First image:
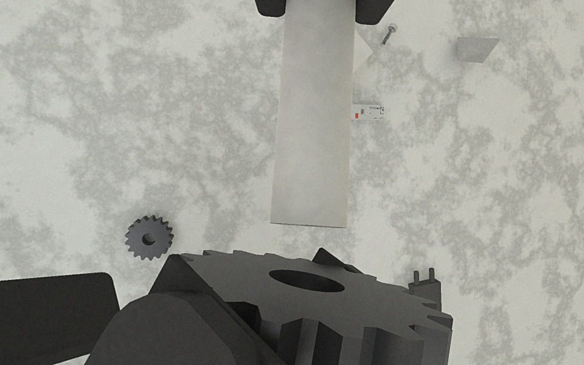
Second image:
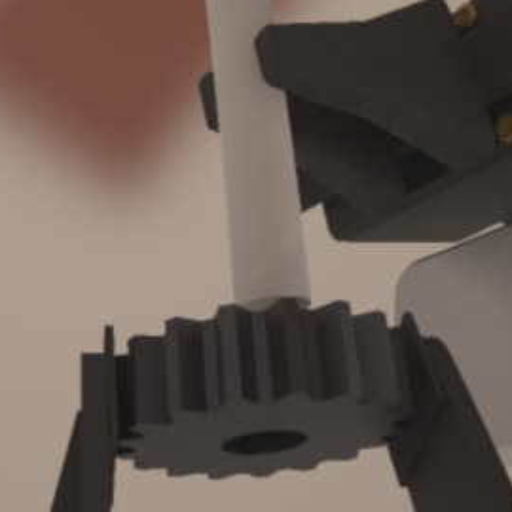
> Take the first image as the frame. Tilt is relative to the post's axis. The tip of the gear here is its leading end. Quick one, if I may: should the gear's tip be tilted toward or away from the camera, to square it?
Away

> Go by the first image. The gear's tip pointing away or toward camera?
toward

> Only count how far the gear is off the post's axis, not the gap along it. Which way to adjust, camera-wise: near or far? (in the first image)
Near.

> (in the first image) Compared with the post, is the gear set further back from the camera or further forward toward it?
Further back

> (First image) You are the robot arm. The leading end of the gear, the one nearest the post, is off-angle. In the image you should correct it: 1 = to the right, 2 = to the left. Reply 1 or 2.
2

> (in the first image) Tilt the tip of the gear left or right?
Left
